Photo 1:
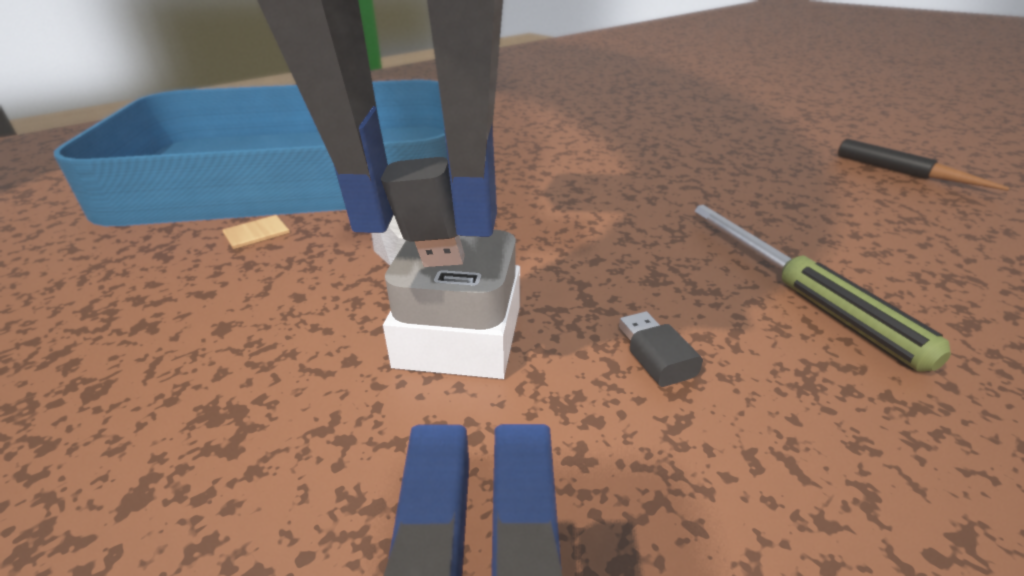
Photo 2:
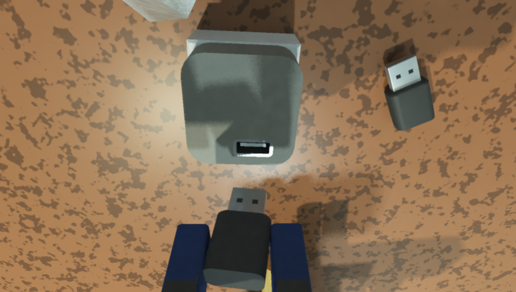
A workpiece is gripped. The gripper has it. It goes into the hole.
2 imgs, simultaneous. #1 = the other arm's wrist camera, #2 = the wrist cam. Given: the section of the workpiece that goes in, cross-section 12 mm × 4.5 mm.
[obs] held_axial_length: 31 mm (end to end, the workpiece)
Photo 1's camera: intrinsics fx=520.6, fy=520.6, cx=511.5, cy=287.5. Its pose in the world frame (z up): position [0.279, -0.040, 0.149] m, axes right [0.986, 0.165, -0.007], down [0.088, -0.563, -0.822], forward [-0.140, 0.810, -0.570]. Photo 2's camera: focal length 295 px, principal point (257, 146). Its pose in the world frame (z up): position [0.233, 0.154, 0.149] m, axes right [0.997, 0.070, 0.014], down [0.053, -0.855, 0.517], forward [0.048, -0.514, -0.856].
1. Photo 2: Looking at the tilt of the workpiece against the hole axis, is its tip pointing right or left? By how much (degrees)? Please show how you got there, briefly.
Tip at (249, 192)
30 mm back along its center line: (234, 274)
If it were straight, that would be at (249, 265)
The difference has a component of 14.6 px left
At about 3.67 px/mm, that's 14.6 / 3.67 = 4.0 mm
Its back end leans asin(4.0 / 30) = 8° that way, so its tip points right
Final answer: 8 degrees right
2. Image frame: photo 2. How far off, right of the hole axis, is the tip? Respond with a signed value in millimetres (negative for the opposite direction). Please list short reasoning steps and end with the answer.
Tip at (249, 192), hole at (253, 148)
Gap along the axis ≈ 12.8 mm
Pushed straight in, it lands at (250, 171)
Its miss has a component of 2.7 px left
Scale that way ≈ 2.61 px/mm
Offset = 2.7 / 2.61 = 1.0 mm
Final answer: -1.0
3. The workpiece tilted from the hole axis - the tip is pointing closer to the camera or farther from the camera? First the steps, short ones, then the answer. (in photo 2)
Tip at (249, 192)
30 mm back along its center line: (234, 274)
If it were straight, that would be at (249, 265)
The difference has a component of 11.8 px farther from the camera
At about 2.34 px/mm, that's 11.8 / 2.34 = 5.0 mm
Its back end leans asin(5.0 / 30) = 10° that way, so its tip points closer to the camera
Final answer: Closer
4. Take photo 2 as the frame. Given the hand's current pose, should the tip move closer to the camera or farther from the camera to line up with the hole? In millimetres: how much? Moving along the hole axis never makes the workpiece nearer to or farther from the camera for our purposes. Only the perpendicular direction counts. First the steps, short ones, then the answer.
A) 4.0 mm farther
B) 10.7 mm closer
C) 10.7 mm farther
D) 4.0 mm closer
Photo 2: tip at (249, 192), hole at (253, 148)
Photo 1: tip at (444, 261), hole at (457, 277)
Let g be the gap along the axis, d the offset away from photo 2's camera, and s the offset to the right in photo 2
s ≈ -1.0 mm
In photo 2 it looks 15.7 mm out along the axis: 0.52 g + 0.85 d + 0.01 s = 15.7
In photo 1 it looks 5.2 mm out along the axis: 0.84 g - 0.53 d - 0.13 s = 5.2
Solving: g = 12.8 mm, d = 10.7 mm
Final answer: B
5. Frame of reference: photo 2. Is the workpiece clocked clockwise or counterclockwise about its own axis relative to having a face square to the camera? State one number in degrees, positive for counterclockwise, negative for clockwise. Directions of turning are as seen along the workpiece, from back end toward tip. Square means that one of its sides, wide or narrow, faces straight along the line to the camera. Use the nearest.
8
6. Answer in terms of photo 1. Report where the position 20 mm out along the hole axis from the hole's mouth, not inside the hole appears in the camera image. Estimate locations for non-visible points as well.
(453, 223)
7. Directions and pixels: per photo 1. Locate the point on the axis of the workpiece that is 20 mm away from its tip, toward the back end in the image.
(426, 206)
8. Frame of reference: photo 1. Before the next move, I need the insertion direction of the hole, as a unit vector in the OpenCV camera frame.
[0.01, 0.82, 0.57]
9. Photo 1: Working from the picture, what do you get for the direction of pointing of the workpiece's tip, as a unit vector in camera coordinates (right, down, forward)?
[0.16, 0.71, 0.68]
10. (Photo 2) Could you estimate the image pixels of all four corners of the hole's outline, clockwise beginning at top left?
(236, 141), (270, 142), (269, 154), (236, 153)
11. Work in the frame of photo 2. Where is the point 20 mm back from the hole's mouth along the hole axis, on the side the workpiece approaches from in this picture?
(253, 181)
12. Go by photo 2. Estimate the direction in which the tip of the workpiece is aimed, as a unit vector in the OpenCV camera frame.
[0.12, -0.65, 0.75]
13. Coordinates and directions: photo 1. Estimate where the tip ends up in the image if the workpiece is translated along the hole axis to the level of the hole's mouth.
(447, 296)
